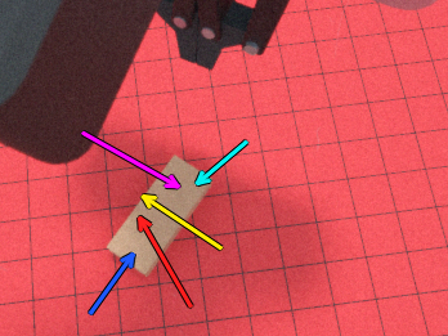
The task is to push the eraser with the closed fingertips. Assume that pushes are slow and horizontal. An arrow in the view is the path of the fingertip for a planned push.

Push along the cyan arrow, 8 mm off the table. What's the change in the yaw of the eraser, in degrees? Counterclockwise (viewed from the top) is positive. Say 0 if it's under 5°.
0
